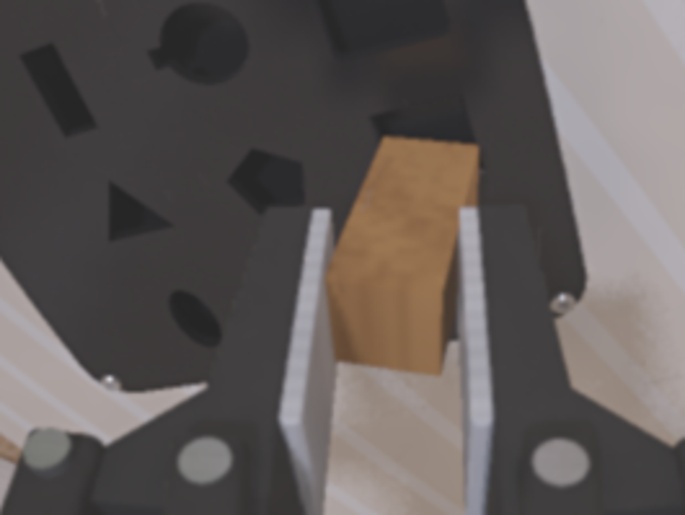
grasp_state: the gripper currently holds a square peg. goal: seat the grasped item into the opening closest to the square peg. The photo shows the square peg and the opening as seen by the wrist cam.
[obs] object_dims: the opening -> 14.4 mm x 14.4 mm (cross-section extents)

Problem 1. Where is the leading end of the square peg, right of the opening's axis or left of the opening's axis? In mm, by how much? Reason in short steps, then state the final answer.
Tip at (431, 181), opening at (427, 145)
Gap along the axis ≈ 11.3 mm
Pushed straight in, it lands at (430, 138)
Its miss has a component of 4.0 px right
Scale that way ≈ 6.35 px/mm
Offset = 4.0 / 6.35 = 0.6 mm
Answer: 0.6 mm right

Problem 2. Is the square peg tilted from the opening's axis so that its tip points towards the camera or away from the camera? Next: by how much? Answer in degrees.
1° away

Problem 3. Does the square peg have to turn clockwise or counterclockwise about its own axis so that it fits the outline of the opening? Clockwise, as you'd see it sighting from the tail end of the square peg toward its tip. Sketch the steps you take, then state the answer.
Across its tip, its midline runs from (386, 176) to (477, 185)
Matched to the opening, that would run from (388, 186) to (476, 175)
So it's rolled about 15° clockwise
Answer: counterclockwise

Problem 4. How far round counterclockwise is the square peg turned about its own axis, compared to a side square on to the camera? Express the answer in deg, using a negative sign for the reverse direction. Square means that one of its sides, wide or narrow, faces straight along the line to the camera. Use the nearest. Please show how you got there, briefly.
Across its tip, its midline runs from (386, 176) to (477, 185)
Square to the camera, that would run from (387, 166) to (475, 195)
So it's rolled about 15° counterclockwise
Answer: 15

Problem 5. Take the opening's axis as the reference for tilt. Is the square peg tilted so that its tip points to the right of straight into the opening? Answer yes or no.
yes

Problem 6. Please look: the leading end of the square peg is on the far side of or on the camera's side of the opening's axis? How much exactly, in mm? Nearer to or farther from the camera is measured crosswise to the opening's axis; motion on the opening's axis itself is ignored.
1.3 mm to the camera's side
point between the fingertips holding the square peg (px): (397, 266)
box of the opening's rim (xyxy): [369, 96, 481, 190]
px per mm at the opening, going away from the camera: 5.3
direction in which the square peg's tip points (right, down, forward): [0.19, -0.56, 0.80]
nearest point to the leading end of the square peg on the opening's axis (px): (427, 188)
